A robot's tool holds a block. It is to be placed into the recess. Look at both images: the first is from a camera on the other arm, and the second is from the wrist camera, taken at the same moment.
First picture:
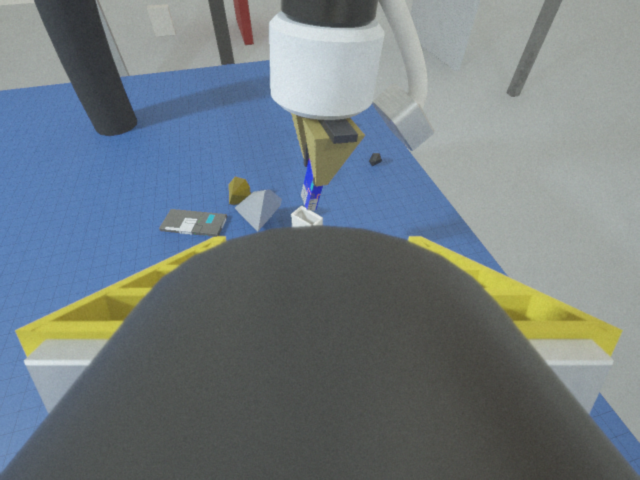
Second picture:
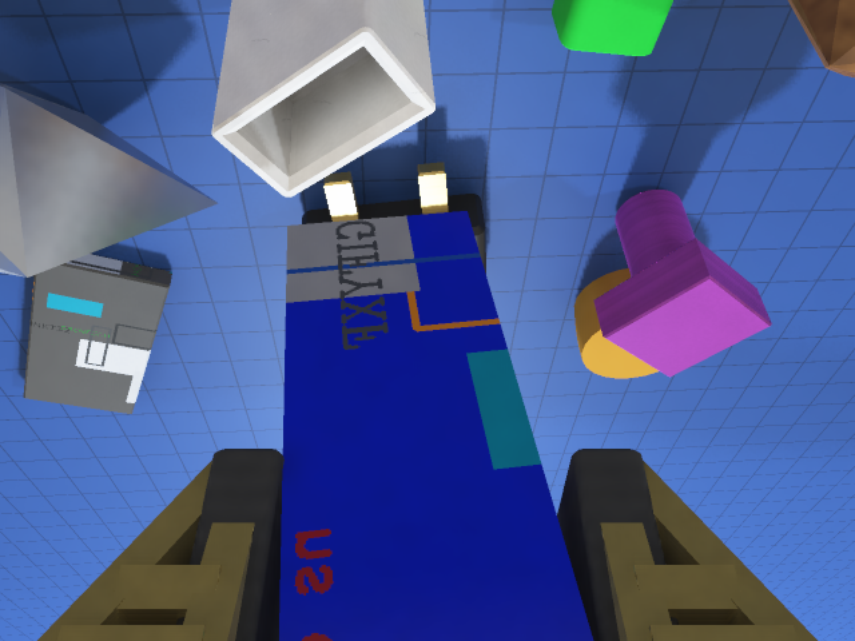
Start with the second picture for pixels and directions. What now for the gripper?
Swing the block's back end 2° left and 12° to the far side, pivoting on its leading end. Turn it 34° counterclockwise, as seen from its back end. Move the block 7.0 mm left and 0.7 mm to the far side. Then slide it straight in.
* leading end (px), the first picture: (308, 202)
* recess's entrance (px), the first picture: (306, 216)
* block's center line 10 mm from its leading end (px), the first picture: (310, 194)
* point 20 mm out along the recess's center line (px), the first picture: (306, 200)
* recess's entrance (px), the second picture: (323, 122)
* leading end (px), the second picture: (380, 248)
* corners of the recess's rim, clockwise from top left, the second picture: (235, 137), (363, 51), (412, 107), (288, 183)
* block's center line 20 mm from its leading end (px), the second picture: (395, 366)
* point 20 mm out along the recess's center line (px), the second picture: (320, 228)
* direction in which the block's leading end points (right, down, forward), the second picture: [-0.12, -0.65, 0.75]
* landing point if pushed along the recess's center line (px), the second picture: (374, 119)
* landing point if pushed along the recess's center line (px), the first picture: (309, 220)
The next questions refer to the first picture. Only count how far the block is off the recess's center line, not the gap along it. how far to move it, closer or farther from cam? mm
farther, 6.8 mm
